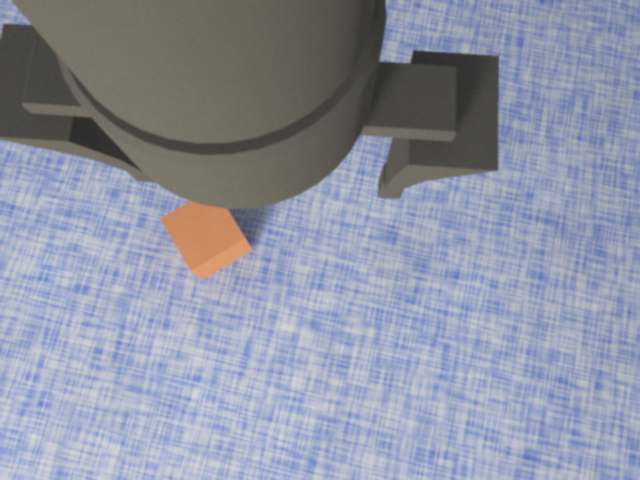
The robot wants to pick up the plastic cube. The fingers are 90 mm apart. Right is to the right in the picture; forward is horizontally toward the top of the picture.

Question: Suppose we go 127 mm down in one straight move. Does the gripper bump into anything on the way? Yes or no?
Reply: Yes
